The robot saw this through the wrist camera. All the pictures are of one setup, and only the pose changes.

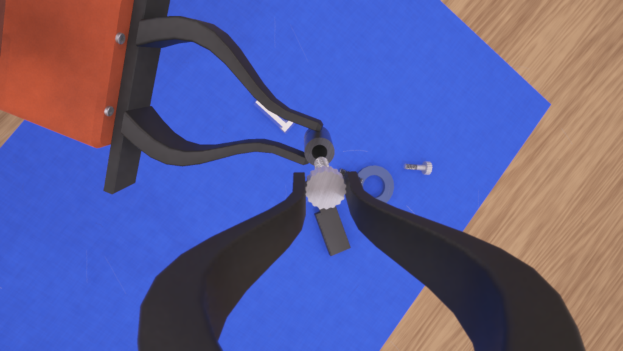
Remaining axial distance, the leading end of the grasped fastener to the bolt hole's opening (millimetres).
14.2 mm

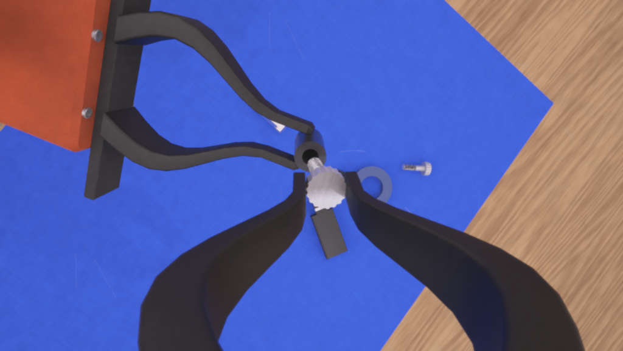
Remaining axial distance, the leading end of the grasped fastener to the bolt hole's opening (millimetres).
3.9 mm

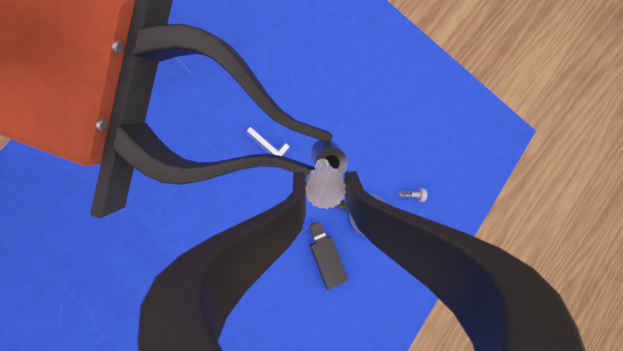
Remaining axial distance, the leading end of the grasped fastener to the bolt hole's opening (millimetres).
2.1 mm

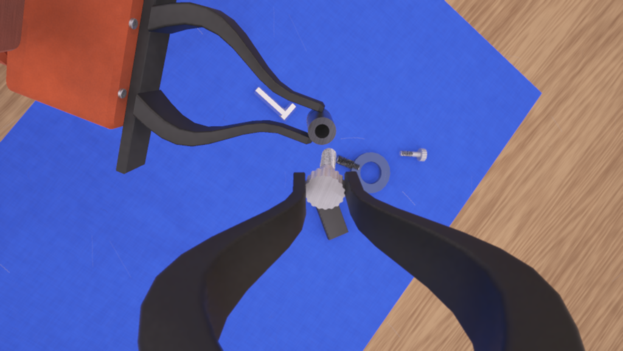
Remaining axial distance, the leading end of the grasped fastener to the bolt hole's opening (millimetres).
29.0 mm

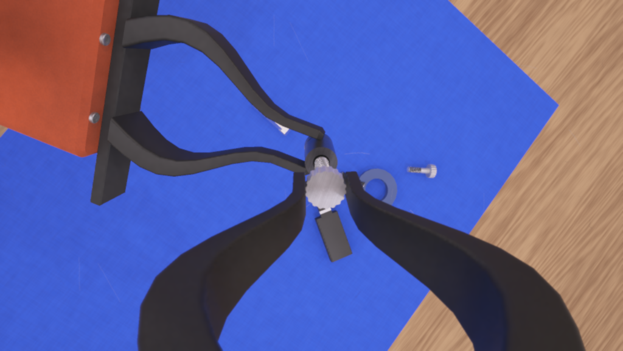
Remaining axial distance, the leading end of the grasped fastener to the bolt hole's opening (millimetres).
0.5 mm

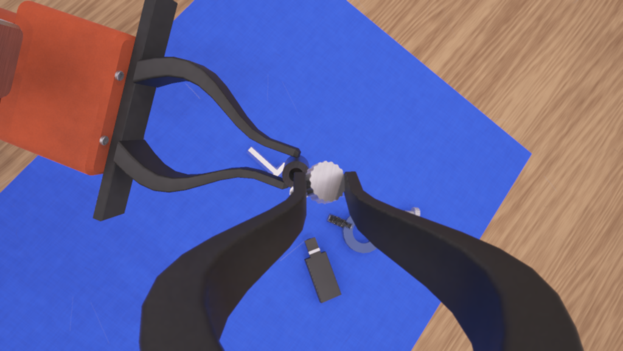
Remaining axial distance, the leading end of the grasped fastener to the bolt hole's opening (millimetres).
Unclear when looking along the axis: roughly 16 to 36 mm. A side view would help.
